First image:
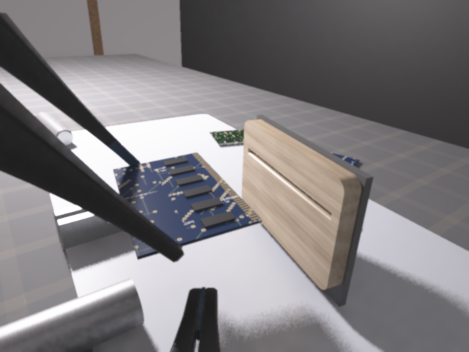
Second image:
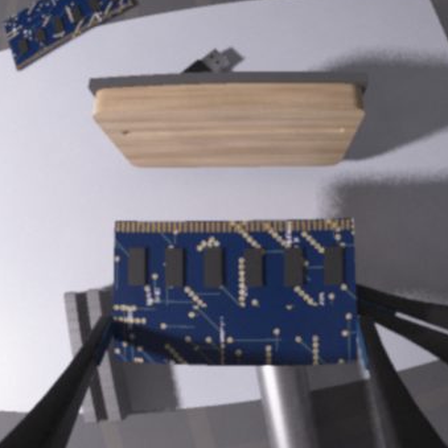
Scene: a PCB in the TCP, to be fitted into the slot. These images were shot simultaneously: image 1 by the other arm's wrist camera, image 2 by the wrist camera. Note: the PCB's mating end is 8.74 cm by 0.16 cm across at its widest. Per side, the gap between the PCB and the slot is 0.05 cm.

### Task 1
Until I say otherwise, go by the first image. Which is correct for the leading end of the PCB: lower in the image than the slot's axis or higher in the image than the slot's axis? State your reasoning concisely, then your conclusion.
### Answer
Leading end at (223, 180), slot at (281, 177)
Gap along the axis ≈ 37.1 mm
Pushed straight in, it lands at (283, 169)
Its miss has a component of 7.1 px up in the image
Scale that way ≈ 1.74 px/mm
Offset = 7.1 / 1.74 = 4.1 mm
Answer: higher
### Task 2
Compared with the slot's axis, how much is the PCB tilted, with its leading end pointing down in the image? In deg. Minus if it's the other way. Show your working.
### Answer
Leading end at (223, 180)
30 mm back along its center line: (167, 193)
If it were straight, that would be at (167, 189)
The difference has a component of 3.8 px down in the image
At about 2.01 px/mm, that's 3.8 / 2.01 = 1.9 mm
Its tail end leans asin(1.9 / 30) = 4° that way, so its leading end points up in the image
Answer: -4
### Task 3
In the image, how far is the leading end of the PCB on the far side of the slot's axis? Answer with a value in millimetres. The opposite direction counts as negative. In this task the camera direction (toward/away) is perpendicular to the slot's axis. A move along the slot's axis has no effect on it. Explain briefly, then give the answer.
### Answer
The first image: leading end at (223, 180), slot at (281, 177)
The second image: leading end at (230, 220), slot at (230, 131)
Let g be the gap along the axis, d the offset away from the first image's camera, and s the offset downward in the first image
s ≈ -4.1 mm
In the first image it looks 30.6 mm out along the axis: 0.87 g + 0.5 d + 0.01 s = 30.6
In the second image it looks 0.4 mm across the axis (right is positive): -0.83 d + 0.56 s = 0.4
Solving: g = 37.1 mm, d = -3.2 mm
Answer: -3.2
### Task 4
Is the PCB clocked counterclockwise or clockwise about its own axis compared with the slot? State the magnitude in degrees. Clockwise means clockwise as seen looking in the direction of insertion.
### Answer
2° counterclockwise
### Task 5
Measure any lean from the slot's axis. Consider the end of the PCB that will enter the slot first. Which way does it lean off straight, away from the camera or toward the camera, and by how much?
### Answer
Toward the camera, 2°
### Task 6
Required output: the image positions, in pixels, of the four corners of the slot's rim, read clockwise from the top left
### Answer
(249, 149), (329, 212), (328, 217), (249, 153)
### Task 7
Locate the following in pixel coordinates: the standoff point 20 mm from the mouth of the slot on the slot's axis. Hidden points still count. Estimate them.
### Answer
(250, 182)
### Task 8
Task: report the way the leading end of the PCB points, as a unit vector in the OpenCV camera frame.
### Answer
[0.91, -0.21, 0.35]
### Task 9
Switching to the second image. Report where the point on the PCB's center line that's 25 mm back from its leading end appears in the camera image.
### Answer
(231, 291)
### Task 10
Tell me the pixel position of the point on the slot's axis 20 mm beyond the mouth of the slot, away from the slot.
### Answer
(230, 179)
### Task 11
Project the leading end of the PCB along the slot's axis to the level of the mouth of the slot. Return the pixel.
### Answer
(232, 125)
